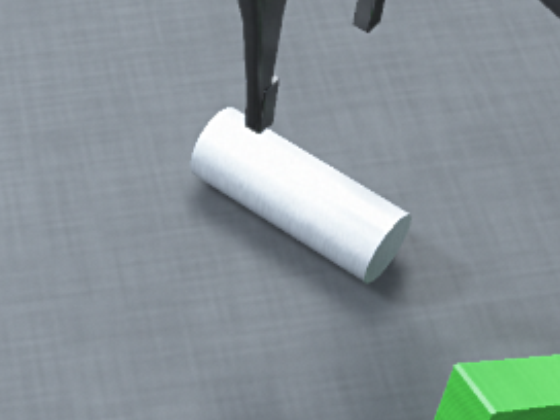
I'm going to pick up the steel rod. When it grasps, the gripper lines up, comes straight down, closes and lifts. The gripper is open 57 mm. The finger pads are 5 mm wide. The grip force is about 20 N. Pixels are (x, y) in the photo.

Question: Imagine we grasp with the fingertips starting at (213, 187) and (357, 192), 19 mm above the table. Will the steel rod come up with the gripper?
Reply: No
